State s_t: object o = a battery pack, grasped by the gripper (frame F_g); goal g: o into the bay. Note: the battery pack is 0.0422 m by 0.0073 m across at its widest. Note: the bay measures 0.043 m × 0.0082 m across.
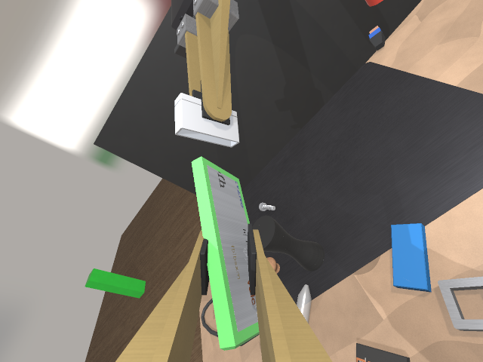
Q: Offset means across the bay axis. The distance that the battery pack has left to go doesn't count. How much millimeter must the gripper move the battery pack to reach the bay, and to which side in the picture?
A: 4.3 mm to the left
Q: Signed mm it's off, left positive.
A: -4.3 mm
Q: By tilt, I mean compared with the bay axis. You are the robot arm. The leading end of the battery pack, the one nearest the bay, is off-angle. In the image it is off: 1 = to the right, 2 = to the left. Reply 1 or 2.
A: 2
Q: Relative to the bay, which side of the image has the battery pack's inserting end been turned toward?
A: Left
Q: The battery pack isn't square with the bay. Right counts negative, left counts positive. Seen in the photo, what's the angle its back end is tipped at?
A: -7°
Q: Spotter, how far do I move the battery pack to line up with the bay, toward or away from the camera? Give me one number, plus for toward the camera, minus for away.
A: -7.0 mm
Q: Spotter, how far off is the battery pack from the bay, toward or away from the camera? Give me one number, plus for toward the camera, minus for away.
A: +7.0 mm
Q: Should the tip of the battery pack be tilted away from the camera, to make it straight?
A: No
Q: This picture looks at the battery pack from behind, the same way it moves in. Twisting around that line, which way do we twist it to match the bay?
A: Counterclockwise.
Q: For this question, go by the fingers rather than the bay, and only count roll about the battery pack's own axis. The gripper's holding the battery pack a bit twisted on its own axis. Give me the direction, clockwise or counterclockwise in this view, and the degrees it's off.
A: Counterclockwise, 31°
